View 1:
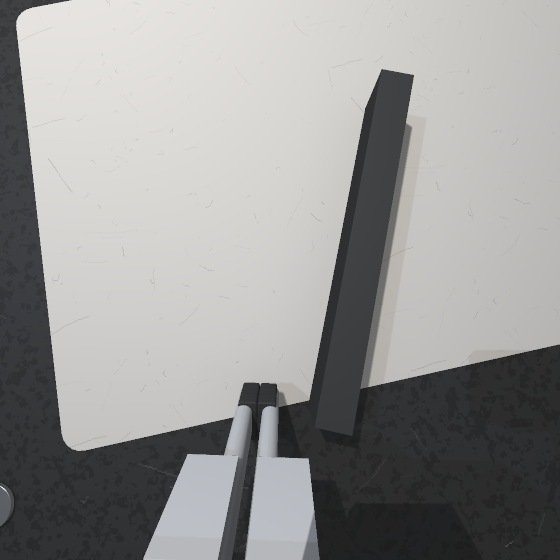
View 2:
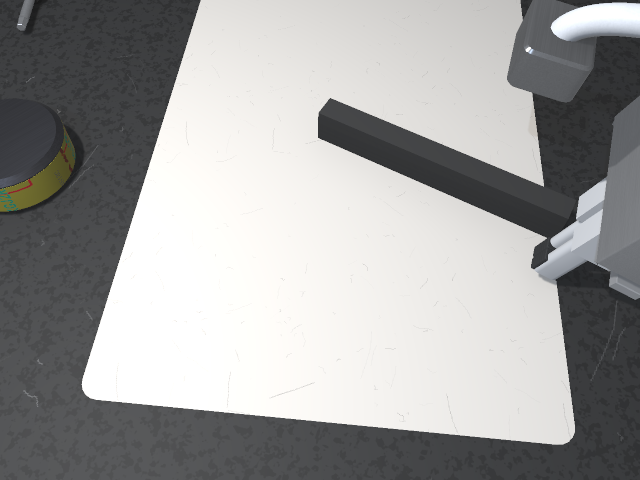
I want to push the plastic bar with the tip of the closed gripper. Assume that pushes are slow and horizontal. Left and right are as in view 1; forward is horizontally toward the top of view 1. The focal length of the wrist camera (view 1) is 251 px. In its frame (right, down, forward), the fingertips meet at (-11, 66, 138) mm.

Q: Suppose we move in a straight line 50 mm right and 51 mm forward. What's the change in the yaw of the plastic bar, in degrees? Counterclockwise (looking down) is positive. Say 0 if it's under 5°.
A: 14
